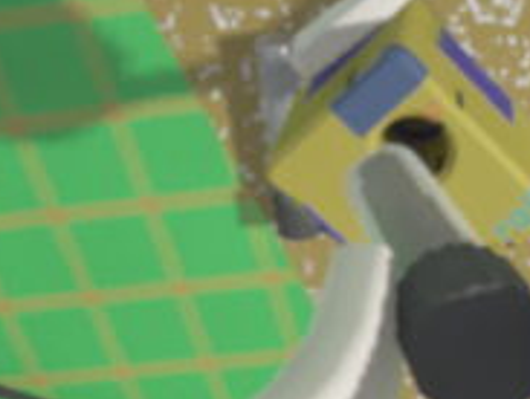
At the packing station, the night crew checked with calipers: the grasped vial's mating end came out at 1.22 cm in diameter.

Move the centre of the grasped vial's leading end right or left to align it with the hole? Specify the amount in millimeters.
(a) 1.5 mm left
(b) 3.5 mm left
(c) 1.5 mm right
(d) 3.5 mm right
d
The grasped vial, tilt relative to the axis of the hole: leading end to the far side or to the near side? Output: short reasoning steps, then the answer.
Leading end at [385, 182]
50 mm back along its center line: [459, 308]
If it were straight, that would be at [353, 368]
The difference has a component of 65.5 px to the near side
At about 7.75 px/mm, that's 65.5 / 7.75 = 8.5 mm
Its rear end leans asin(8.5 / 50) = 10° that way, so its leading end points to the far side
So: far side
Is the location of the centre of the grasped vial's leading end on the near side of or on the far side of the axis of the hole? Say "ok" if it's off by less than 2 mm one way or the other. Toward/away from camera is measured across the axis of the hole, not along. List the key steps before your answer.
Leading end at [385, 182], hole at [412, 152]
Gap along the axis ≈ 26.4 mm
Pushed straight in, it lands at [396, 118]
Its miss has a component of 31.1 px to the near side
Scale that way ≈ 5.44 px/mm
Offset = 31.1 / 5.44 = 5.7 mm
So: near side
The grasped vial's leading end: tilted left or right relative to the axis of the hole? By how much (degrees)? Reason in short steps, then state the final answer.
Leading end at [385, 182]
50 mm back along its center line: [459, 308]
If it were straight, that would be at [353, 368]
The difference has a component of 95.1 px right
At about 9.23 px/mm, that's 95.1 / 9.23 = 10.3 mm
Its rear end leans asin(10.3 / 50) = 12° that way, so its leading end points left
So: left, 12°
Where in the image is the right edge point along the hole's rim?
[448, 158]
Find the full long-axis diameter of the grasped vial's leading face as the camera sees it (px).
73 px
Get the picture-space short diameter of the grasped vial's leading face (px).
70 px
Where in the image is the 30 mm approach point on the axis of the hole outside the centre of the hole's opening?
[402, 230]
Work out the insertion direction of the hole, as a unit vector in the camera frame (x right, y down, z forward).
[-0.03, -0.51, 0.86]
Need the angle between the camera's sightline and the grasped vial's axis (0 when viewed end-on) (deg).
18°
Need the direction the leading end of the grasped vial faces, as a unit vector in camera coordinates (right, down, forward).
[-0.26, -0.38, 0.89]
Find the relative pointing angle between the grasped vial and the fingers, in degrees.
17°
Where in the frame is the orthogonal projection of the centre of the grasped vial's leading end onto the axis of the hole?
[404, 219]
